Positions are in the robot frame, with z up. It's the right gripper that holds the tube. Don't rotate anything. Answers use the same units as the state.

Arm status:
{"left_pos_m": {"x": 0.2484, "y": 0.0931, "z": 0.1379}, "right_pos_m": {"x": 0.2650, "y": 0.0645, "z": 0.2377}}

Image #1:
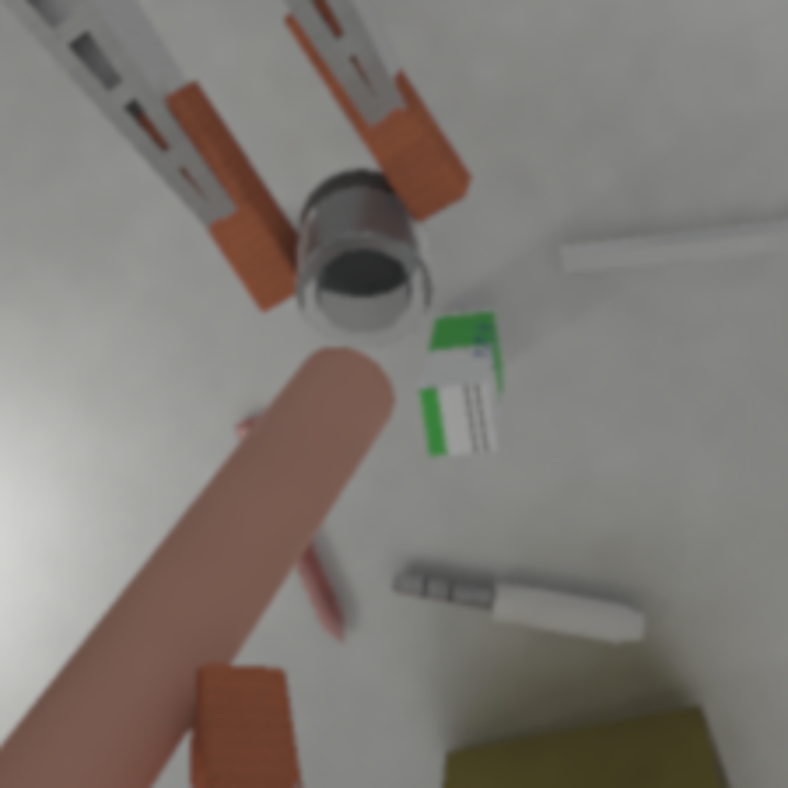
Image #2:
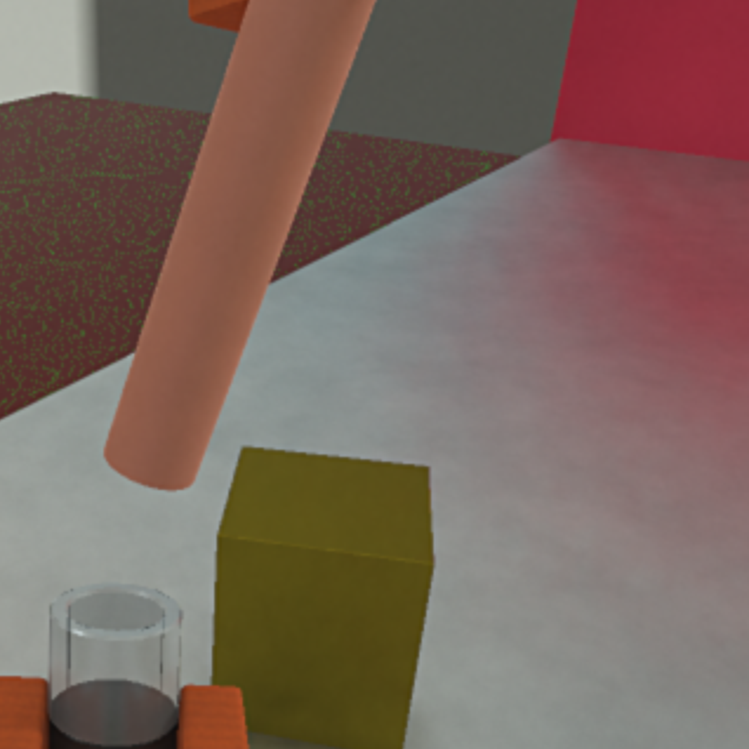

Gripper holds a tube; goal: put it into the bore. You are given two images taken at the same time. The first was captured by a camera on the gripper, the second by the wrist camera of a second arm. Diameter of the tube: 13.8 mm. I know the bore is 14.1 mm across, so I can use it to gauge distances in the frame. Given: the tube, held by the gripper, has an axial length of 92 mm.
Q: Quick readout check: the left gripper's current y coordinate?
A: 0.0931 m
